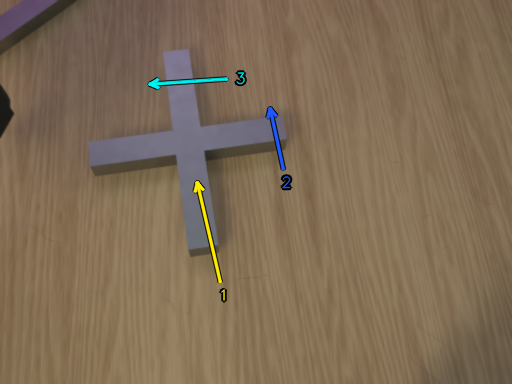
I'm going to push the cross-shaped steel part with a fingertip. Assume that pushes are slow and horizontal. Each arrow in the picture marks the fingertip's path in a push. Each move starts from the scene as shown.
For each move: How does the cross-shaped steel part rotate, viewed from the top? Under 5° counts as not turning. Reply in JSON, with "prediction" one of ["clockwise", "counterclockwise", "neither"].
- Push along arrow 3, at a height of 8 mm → {"prediction": "counterclockwise"}
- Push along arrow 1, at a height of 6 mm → {"prediction": "neither"}
